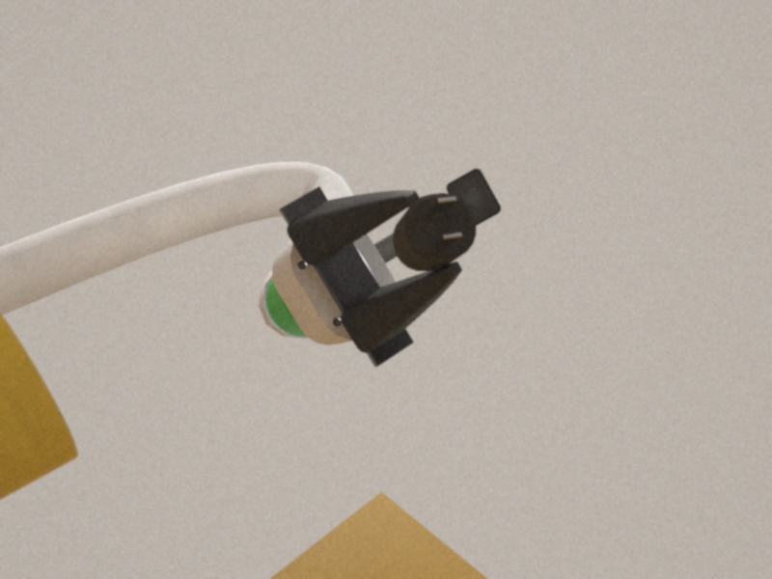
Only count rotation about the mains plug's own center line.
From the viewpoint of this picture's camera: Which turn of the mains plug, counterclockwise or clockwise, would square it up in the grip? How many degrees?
24° counterclockwise

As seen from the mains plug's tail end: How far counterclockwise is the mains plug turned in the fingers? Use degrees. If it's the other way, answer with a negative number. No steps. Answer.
24

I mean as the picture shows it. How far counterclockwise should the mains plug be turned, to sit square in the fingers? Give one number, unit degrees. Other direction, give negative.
24

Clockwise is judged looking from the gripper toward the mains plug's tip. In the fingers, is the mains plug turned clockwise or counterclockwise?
Counterclockwise
